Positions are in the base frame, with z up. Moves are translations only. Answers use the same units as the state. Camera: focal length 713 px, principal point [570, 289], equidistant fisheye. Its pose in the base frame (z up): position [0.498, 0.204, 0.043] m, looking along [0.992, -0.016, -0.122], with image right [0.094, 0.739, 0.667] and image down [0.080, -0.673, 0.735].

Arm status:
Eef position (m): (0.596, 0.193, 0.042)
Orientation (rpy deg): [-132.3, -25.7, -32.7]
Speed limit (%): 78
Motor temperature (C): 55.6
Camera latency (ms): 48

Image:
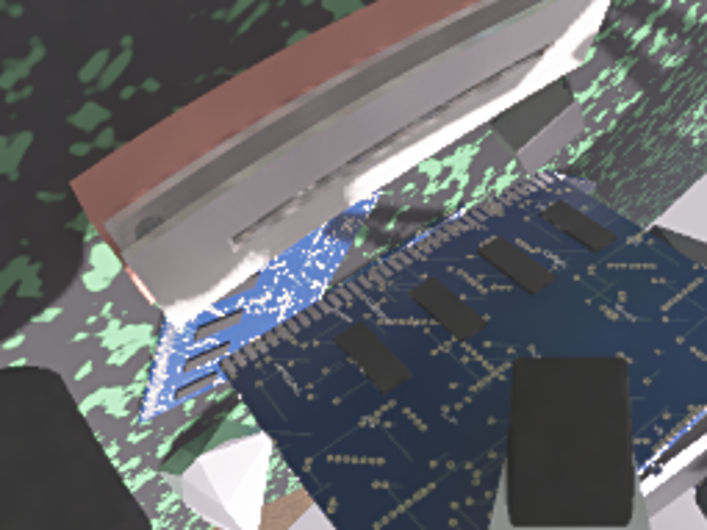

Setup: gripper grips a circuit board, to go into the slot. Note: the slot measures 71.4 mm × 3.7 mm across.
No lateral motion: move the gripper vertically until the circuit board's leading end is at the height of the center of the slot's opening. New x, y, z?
(0.596, 0.193, 0.026)
